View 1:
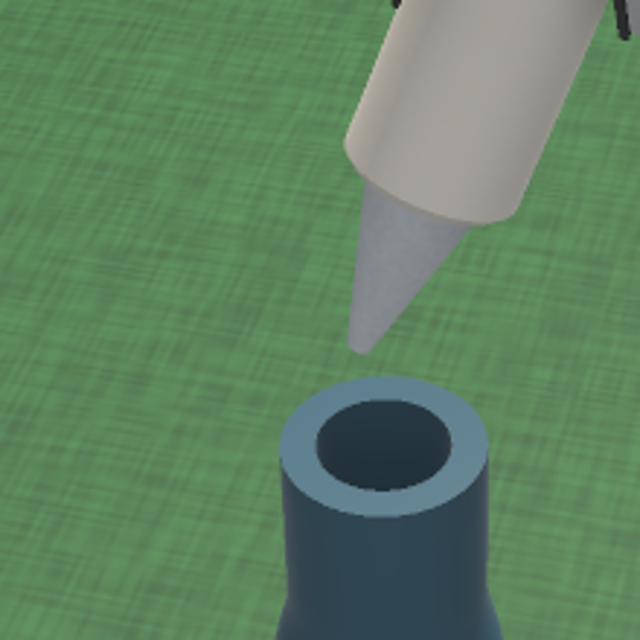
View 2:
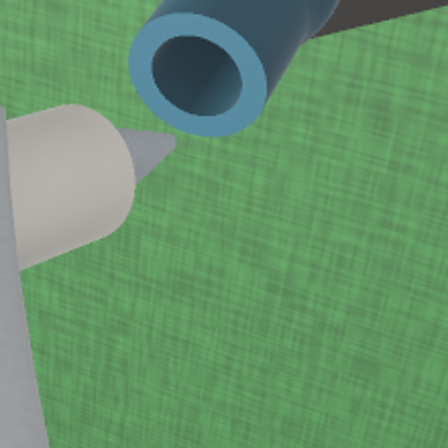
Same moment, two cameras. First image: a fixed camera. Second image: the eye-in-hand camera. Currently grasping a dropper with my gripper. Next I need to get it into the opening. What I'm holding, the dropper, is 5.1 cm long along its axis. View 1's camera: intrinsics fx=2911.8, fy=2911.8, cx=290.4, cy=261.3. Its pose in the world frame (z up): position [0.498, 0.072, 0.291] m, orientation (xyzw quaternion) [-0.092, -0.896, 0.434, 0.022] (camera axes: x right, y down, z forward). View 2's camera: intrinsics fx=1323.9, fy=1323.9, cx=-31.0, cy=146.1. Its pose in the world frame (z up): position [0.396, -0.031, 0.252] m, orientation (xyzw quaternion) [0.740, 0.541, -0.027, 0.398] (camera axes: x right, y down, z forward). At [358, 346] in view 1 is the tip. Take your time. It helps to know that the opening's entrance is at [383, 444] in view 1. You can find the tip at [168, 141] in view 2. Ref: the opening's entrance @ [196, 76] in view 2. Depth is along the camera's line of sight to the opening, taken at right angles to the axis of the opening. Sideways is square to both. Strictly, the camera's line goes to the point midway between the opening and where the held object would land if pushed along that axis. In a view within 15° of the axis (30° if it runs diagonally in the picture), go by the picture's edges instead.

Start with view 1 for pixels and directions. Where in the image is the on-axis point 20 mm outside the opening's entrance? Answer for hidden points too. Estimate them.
[378, 260]
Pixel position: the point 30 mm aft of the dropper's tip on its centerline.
[491, 29]
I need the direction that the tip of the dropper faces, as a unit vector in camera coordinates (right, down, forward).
[-0.33, 0.84, 0.44]
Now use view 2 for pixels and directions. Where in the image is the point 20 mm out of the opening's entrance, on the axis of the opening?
[132, 170]
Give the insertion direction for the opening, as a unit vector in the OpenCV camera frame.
[0.47, -0.56, 0.68]
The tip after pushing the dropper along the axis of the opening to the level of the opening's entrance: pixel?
[203, 89]
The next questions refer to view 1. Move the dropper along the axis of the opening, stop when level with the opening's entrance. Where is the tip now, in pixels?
[361, 449]
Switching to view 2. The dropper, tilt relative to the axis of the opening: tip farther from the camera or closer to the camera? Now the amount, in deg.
Farther, 11 deg
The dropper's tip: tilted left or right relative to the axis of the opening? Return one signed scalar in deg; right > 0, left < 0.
22
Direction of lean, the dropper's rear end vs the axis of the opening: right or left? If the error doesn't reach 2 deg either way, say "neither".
Left
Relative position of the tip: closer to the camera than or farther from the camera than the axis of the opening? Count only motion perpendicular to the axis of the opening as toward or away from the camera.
Farther
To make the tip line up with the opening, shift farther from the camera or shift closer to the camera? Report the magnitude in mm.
Closer, 1 mm
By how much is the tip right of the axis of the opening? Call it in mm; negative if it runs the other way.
2
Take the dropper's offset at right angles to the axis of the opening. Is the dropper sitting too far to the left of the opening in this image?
No
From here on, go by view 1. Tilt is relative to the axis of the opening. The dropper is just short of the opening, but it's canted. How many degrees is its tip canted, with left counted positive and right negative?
+22°
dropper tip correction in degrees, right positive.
22
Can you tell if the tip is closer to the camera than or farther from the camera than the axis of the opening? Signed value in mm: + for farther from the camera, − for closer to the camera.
-1
